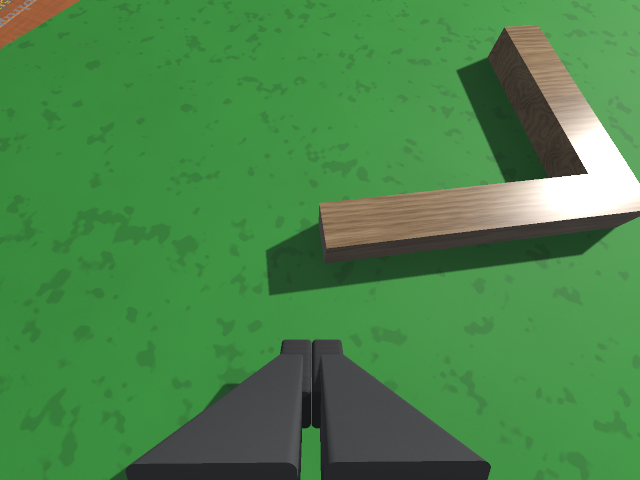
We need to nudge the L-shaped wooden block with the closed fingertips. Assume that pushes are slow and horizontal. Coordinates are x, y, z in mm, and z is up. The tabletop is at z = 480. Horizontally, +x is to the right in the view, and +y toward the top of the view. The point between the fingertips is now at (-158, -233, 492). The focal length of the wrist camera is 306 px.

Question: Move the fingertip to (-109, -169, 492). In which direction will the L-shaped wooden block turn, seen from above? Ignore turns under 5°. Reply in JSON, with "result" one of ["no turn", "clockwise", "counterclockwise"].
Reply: {"result": "clockwise"}

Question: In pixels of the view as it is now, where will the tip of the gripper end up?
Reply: (427, 195)

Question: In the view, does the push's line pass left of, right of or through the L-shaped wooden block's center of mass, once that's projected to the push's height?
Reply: Left of it
